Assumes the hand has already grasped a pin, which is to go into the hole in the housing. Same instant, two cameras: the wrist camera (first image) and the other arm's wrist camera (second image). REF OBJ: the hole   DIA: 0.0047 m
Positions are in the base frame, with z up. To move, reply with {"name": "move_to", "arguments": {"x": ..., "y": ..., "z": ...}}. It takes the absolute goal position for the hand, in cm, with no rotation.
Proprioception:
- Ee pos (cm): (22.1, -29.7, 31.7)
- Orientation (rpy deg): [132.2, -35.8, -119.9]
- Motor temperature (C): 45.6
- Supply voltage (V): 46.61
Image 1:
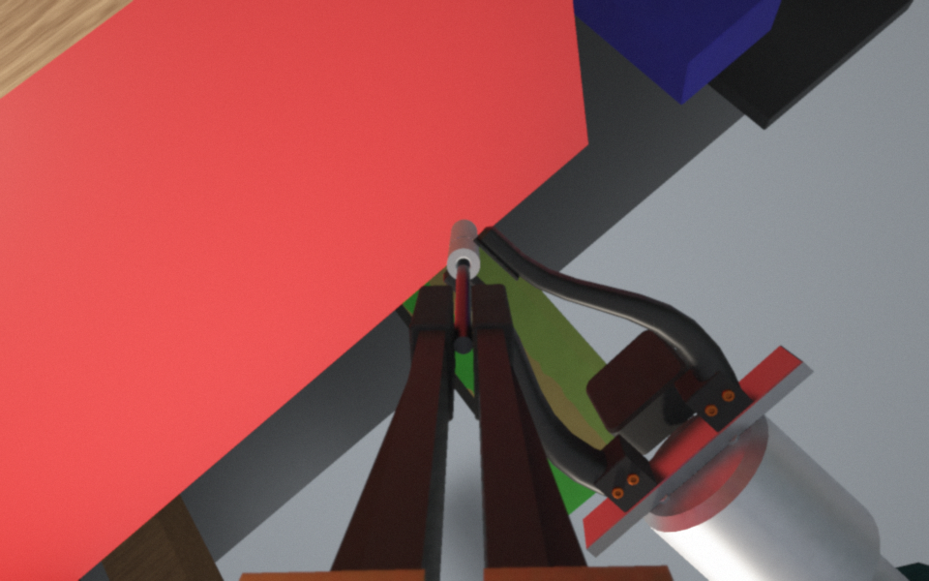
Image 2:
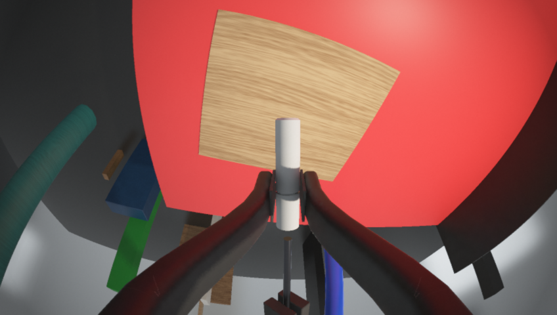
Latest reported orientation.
[132.2, -35.8, -119.9]
